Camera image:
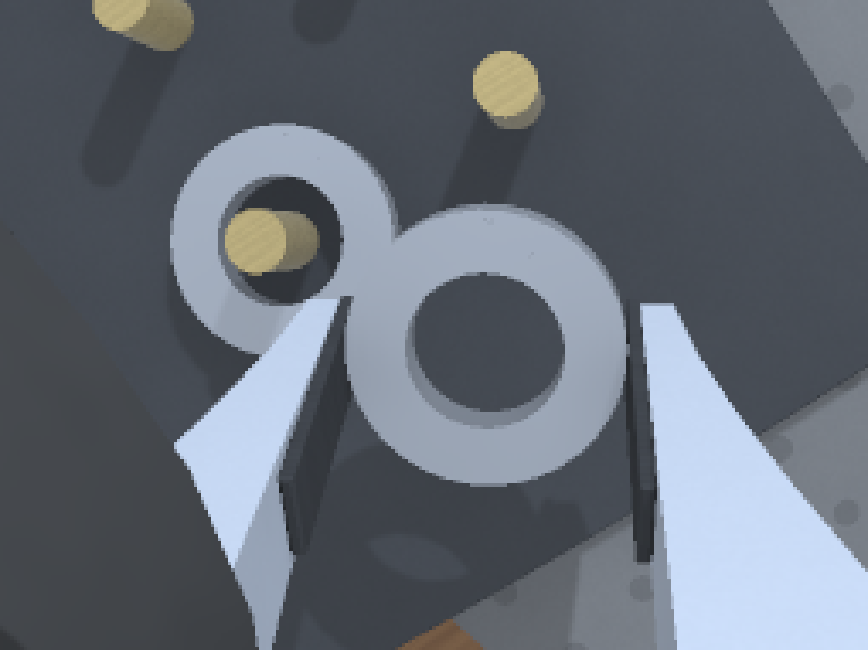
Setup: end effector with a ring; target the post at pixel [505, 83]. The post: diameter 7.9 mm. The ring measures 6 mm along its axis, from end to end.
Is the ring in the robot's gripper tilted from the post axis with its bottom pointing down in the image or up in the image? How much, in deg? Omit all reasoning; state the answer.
Up, 8.7 degrees
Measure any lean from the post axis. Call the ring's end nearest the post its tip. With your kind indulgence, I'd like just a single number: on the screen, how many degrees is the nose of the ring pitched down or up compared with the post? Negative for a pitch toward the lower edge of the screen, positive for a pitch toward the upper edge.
+8.7°
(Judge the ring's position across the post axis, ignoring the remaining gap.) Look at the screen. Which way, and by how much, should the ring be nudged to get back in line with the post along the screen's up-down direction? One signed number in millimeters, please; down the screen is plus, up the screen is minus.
-29.9 mm
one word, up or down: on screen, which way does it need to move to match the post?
up
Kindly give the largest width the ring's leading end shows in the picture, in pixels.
271 px
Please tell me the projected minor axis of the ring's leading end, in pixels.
260 px
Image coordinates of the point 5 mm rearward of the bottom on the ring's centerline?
(485, 349)
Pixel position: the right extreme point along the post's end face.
(538, 83)
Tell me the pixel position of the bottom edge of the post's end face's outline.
(505, 116)
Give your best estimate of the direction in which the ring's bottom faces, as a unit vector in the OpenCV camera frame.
[-0.01, -0.16, 0.99]
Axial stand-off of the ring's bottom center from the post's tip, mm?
Hard to tell from nearly end-on: probably 1 to 16 mm. A look from the side would settle it.
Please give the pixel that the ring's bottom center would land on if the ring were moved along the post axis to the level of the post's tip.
(494, 333)
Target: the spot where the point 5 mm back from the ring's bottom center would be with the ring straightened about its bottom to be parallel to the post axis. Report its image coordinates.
(485, 342)
